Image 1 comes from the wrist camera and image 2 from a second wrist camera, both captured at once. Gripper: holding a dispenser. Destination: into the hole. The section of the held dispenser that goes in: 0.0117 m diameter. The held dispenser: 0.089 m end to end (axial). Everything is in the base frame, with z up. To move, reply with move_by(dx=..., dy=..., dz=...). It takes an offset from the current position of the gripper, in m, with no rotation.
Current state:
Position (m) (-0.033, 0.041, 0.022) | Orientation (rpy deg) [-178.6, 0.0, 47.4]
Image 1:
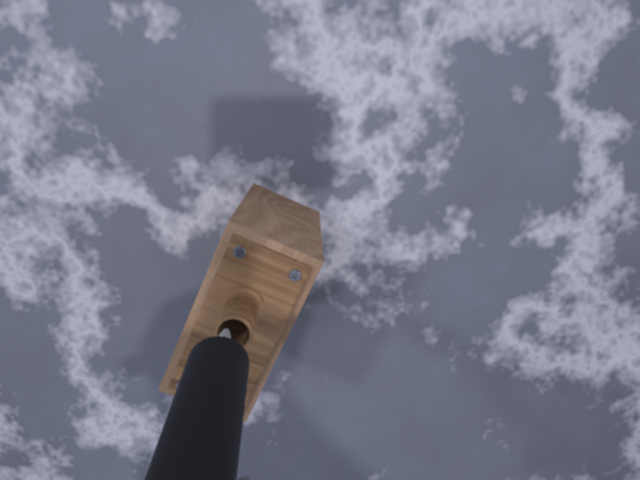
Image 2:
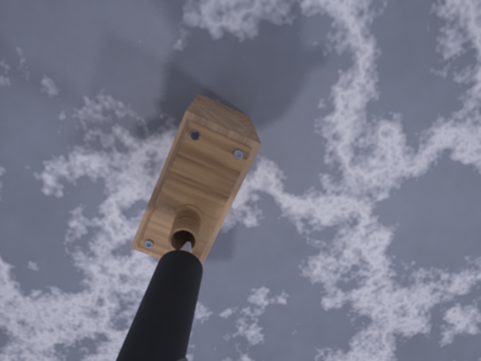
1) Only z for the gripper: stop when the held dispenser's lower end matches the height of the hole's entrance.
move_by(dx=0.000, dy=0.000, dz=0.000)
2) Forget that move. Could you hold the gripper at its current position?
move_by(dx=0.000, dy=0.000, dz=0.000)
